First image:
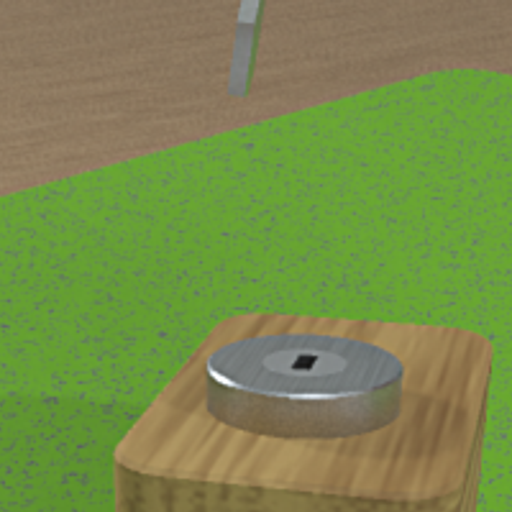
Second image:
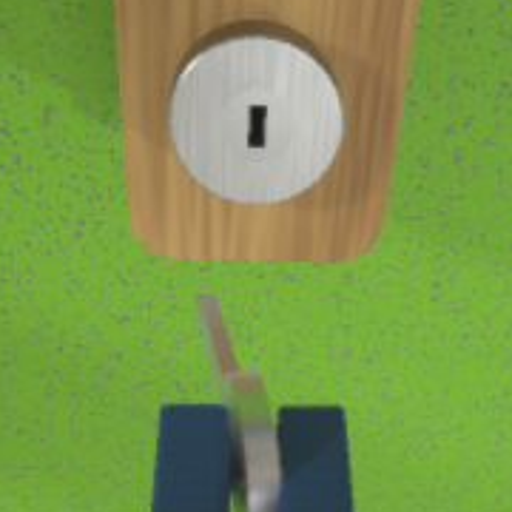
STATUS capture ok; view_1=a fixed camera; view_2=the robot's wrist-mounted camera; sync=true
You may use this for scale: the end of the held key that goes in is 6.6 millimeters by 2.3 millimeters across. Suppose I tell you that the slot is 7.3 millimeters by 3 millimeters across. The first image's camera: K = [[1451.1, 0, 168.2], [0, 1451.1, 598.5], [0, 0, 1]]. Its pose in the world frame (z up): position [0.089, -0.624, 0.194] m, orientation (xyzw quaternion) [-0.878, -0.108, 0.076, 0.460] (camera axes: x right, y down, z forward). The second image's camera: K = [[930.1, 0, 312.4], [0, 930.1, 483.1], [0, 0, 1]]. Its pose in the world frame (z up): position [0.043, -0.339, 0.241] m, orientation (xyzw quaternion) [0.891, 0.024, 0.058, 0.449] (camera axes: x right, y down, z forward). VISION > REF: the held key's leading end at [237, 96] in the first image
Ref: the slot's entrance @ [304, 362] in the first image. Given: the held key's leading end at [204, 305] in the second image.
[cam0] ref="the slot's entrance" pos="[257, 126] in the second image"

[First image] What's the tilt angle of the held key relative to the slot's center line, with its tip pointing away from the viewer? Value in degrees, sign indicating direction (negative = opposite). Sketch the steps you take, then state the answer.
If it were straight, the held key would be seen about 82° from end-on
It's seen about 90° from end-on
Its tail end leans 90 - 82 = 8° away from the viewer, so its tip points toward the viewer
Final answer: -8
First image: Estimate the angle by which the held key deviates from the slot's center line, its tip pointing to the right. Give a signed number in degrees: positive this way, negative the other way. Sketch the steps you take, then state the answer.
Tip at [237, 96]
10 mm back along its center line: [250, 16]
If it were straight, that would be at [238, 15]
The difference has a component of 11.1 px to the right
At about 7.67 px/mm, that's 11.1 / 7.67 = 1.4 mm
Its tail end leans asin(1.4 / 10) = 8° that way, so its tip points to the left
Final answer: -8
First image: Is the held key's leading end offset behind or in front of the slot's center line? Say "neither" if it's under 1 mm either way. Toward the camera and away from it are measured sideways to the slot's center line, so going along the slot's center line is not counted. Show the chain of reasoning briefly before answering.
The first image: tip at [237, 96], slot at [304, 362]
The second image: tip at [204, 305], slot at [257, 126]
Let g be the gap along the axis, d the offset away from the first image's camera, and s the offset to the right in the first image
s ≈ -10.7 mm
In the first image it looks 34.7 mm out along the axis: 0.95 g + 0.31 d + 0.01 s = 34.7
In the second image it looks 23.0 mm out along the axis: 0.43 g - 0.9 d - 0.04 s = 23.0
Solving: g = 38.8 mm, d = -6.6 mm
Final answer: In front
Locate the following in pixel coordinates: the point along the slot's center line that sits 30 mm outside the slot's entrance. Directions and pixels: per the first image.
[313, 155]
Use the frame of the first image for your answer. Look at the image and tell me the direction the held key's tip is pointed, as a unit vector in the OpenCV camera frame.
[-0.15, 0.93, 0.33]
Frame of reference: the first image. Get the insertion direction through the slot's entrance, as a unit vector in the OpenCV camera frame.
[0.00, 0.89, 0.46]
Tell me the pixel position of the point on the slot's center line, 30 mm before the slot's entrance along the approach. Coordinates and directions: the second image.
[268, 221]
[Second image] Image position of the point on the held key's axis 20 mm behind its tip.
[224, 373]
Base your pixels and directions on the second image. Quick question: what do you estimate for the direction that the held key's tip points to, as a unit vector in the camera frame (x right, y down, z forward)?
[-0.22, -0.58, 0.78]
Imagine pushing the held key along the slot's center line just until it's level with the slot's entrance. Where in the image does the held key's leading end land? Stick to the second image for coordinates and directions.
[201, 172]
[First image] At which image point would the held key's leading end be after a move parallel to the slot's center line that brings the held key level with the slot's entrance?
[231, 375]
